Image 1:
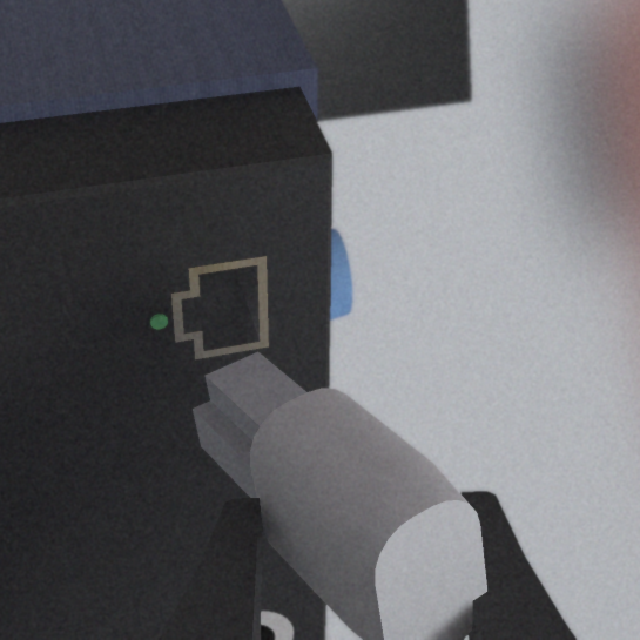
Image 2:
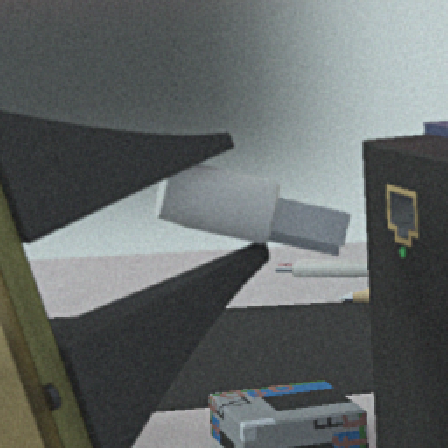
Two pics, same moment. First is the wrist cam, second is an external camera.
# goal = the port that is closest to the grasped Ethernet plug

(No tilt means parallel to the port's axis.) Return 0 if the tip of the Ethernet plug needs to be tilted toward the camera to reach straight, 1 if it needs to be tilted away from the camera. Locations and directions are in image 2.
1
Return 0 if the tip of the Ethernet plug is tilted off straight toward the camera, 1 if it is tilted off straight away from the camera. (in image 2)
0
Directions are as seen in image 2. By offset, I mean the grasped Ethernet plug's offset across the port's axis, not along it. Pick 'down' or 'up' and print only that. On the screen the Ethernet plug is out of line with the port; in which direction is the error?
down
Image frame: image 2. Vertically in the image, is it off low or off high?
Low
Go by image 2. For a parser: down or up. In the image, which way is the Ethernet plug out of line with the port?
down
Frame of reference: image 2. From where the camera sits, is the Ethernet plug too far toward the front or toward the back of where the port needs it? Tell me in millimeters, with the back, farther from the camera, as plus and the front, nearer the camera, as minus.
-1.8 mm
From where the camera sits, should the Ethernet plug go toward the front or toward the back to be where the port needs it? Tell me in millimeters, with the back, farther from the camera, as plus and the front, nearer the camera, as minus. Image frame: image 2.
+1.8 mm
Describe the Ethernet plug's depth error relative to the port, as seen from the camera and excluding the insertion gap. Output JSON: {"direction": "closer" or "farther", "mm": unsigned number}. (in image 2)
{"direction": "closer", "mm": 1.8}
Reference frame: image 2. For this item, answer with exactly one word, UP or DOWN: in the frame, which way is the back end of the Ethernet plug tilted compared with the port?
UP
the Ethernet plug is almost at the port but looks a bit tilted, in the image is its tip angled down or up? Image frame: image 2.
its tip is angled down.
